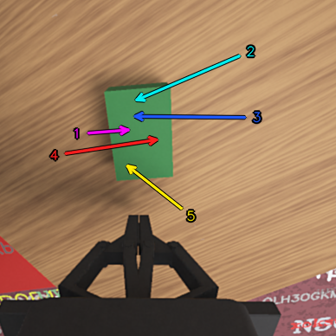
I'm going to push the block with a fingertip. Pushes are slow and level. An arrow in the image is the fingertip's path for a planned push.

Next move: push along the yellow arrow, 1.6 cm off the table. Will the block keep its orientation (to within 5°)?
No.
